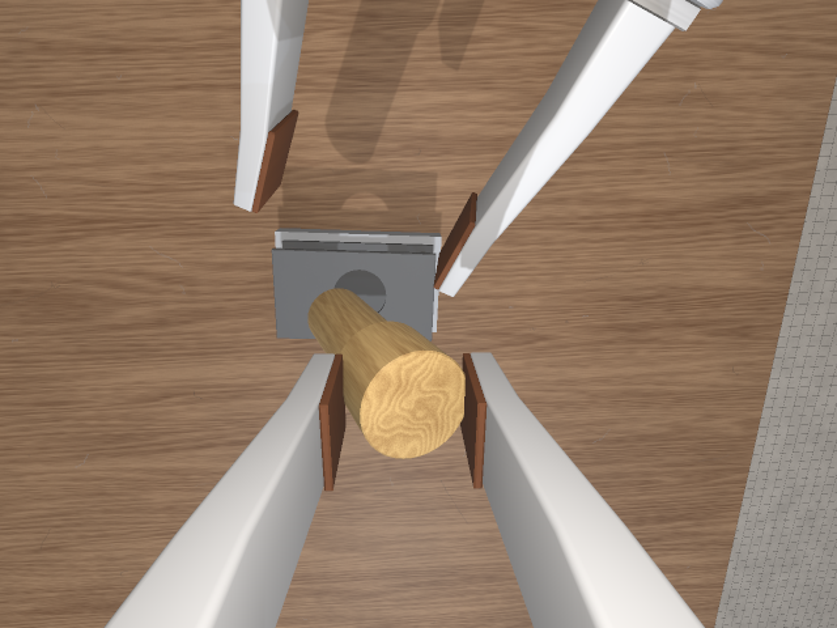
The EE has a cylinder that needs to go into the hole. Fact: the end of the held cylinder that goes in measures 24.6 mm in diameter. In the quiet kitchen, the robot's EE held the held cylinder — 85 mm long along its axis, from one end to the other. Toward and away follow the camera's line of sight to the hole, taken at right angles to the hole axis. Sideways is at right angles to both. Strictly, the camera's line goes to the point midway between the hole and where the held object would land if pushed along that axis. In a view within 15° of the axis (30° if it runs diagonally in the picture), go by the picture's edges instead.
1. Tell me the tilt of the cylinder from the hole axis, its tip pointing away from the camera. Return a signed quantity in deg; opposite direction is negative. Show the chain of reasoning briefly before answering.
Tip at (337, 316)
50 mm back along its center line: (375, 359)
If it were straight, that would be at (317, 367)
The difference has a component of 20.1 px toward the camera
At about 2.79 px/mm, that's 20.1 / 2.79 = 7.2 mm
Its rear end leans asin(7.2 / 50) = 8° that way, so its tip points away from the camera
Final answer: 8
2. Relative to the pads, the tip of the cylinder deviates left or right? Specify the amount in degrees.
left, 22 degrees
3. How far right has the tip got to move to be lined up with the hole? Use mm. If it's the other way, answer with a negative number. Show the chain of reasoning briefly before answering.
Tip at (337, 316), hole at (359, 295)
Gap along the axis ≈ 35.2 mm
Pushed straight in, it lands at (346, 293)
Its miss has a component of 13.7 px left
Scale that way ≈ 2.06 px/mm
Offset = 13.7 / 2.06 = 6.7 mm
Final answer: 6.7
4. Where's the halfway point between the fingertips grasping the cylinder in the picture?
(403, 390)
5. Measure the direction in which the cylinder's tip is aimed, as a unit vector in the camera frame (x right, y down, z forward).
[-0.40, -0.28, 0.87]
